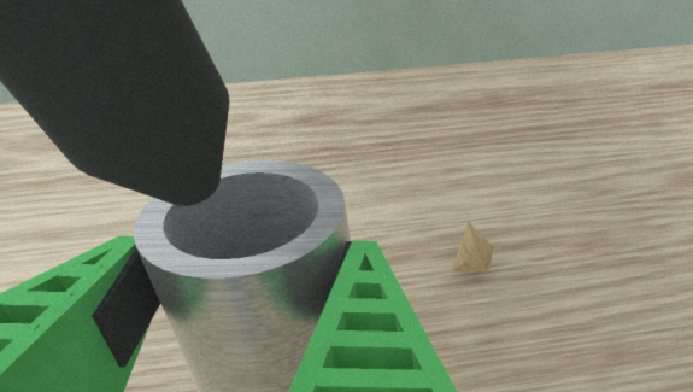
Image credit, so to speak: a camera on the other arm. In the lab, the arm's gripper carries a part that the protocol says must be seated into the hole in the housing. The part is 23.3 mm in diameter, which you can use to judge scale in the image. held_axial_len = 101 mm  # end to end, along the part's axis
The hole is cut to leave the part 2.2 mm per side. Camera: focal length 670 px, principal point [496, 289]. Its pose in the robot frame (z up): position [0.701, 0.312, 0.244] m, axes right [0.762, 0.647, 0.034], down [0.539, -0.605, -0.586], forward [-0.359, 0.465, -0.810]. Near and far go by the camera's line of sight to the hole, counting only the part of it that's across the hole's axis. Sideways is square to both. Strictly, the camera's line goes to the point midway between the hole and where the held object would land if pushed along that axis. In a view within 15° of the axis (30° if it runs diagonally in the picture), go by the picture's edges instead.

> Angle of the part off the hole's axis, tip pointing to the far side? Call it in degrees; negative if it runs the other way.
12

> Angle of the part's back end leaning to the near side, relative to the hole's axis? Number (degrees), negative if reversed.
12

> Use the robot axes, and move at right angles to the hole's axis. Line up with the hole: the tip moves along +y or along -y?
+y

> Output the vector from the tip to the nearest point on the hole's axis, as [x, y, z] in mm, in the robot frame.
[-6.3, 9.8, -2.5]

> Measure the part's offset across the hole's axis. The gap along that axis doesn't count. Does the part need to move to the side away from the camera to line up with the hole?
Yes

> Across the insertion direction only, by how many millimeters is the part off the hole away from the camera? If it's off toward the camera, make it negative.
-10.1 mm

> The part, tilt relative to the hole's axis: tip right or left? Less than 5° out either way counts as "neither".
Right

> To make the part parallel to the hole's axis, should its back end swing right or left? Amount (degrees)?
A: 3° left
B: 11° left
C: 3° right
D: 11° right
D

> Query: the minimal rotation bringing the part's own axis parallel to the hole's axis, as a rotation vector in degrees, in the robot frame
[-15, -6, -1]

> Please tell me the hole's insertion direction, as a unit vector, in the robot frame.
[0.15, -0.16, -0.98]

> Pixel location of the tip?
[192, 184]

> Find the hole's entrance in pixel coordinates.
[242, 212]

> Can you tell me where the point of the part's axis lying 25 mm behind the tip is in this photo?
[103, 52]

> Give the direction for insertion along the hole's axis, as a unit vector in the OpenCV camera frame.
[-0.02, 0.75, 0.66]

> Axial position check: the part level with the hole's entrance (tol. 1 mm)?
No

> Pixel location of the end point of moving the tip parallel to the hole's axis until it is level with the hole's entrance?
[214, 252]
